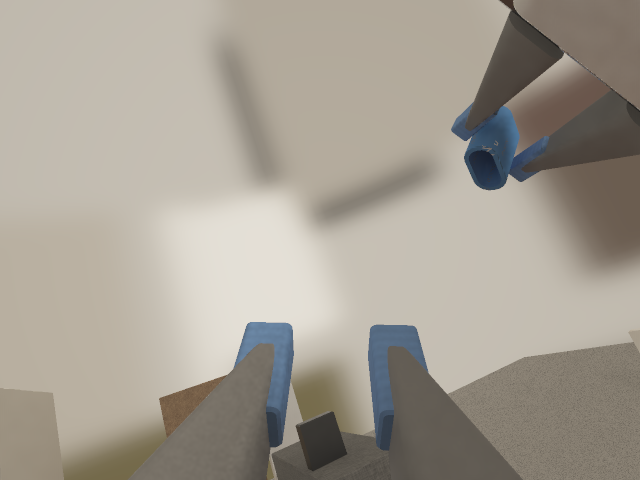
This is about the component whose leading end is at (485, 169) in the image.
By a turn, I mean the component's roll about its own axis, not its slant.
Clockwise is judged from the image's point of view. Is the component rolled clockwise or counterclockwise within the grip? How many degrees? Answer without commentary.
30° clockwise
